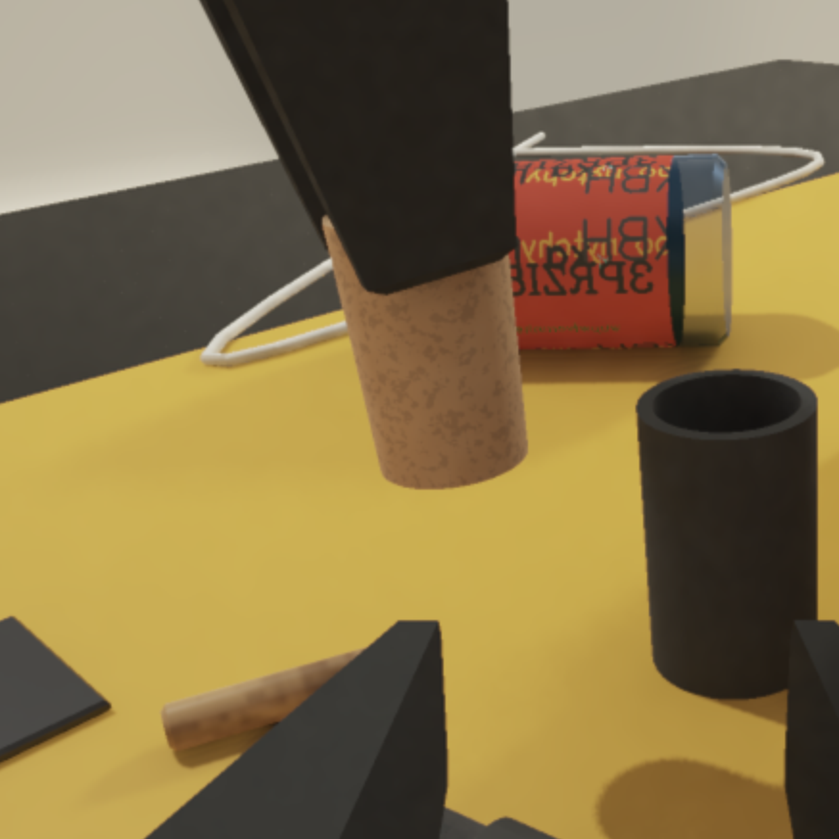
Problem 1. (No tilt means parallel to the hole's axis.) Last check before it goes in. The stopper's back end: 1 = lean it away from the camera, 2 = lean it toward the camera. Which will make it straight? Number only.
2
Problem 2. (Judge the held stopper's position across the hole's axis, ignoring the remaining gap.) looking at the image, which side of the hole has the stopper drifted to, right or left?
left
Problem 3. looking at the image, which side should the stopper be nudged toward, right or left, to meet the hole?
right
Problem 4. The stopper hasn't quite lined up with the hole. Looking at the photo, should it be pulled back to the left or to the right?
It should be pulled back to the right.
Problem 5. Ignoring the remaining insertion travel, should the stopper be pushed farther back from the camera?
Yes.
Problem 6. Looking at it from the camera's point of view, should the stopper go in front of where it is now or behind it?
behind
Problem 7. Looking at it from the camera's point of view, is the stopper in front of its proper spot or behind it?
front
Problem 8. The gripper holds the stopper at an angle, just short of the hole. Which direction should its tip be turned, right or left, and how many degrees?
Left, 2 degrees
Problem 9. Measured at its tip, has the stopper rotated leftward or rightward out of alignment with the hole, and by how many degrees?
Rightward, 2°
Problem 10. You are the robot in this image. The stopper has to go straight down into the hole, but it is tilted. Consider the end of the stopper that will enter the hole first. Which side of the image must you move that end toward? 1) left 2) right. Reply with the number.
1
